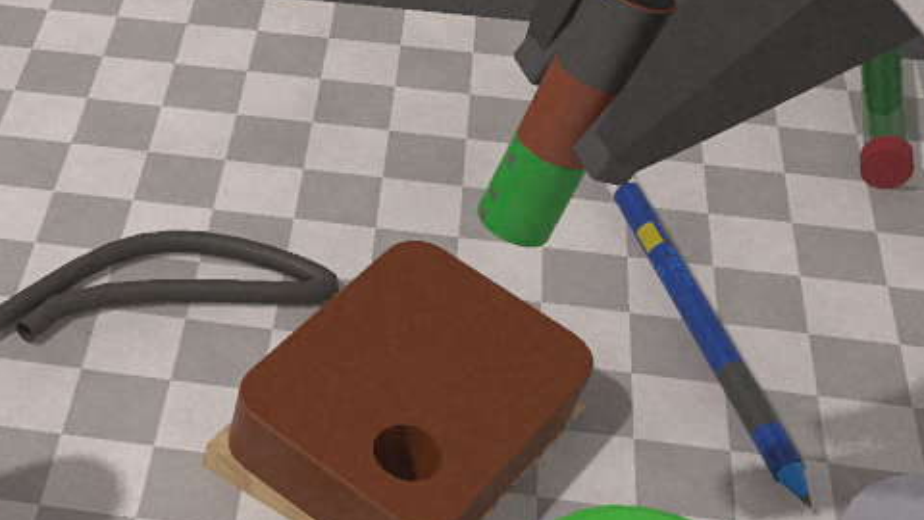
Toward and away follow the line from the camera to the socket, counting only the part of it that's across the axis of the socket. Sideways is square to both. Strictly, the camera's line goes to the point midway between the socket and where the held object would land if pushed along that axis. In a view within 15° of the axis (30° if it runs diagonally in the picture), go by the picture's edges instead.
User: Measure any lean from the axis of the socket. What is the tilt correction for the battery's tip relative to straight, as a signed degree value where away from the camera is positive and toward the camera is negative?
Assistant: +11.6°

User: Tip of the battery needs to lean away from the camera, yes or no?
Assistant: Yes

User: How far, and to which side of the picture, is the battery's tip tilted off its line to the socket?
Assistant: 6.1° to the left

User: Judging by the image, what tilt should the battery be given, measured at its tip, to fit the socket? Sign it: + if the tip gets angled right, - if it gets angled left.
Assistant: 6.1°

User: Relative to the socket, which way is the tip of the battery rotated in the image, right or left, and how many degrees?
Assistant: Left, 6.1 degrees

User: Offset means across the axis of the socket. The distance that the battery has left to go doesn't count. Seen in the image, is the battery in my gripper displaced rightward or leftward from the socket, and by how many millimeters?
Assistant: Rightward, 3 mm

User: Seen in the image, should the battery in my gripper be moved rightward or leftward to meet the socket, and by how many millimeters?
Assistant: Leftward, 3 mm
